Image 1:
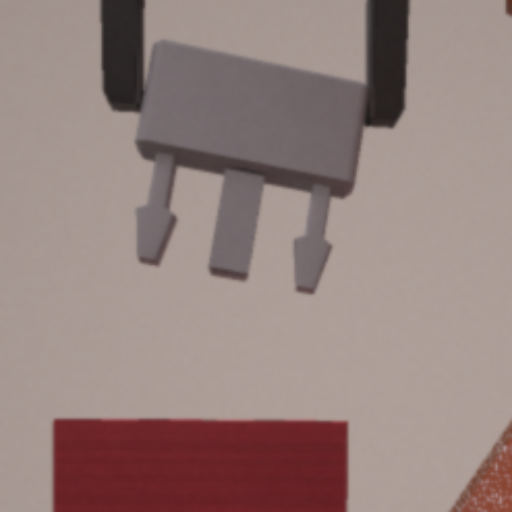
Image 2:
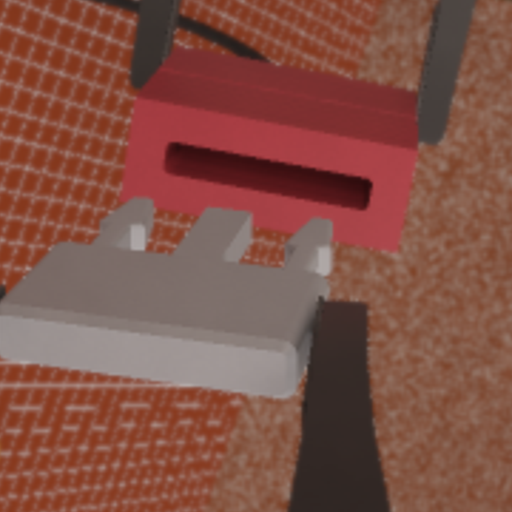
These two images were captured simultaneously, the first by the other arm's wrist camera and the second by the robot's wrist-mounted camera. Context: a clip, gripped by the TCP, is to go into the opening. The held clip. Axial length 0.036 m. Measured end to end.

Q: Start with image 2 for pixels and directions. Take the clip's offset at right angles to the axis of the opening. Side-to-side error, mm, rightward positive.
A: -2.9 mm

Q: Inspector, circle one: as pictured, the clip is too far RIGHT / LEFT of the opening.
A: Left

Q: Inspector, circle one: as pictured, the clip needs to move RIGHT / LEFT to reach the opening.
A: Right

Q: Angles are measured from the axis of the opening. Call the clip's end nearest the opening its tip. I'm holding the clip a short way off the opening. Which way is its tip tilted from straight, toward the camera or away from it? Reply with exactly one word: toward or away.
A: toward

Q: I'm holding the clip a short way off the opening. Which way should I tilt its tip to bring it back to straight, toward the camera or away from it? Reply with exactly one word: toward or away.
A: away

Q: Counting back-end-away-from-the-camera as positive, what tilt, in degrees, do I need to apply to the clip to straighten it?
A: -7 degrees

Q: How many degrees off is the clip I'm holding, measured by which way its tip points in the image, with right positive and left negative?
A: 7°

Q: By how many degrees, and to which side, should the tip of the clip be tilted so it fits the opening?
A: 7° to the left

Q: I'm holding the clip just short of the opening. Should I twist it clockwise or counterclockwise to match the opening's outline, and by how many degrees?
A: Clockwise, 8 degrees.

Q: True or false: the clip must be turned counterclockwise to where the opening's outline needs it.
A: False
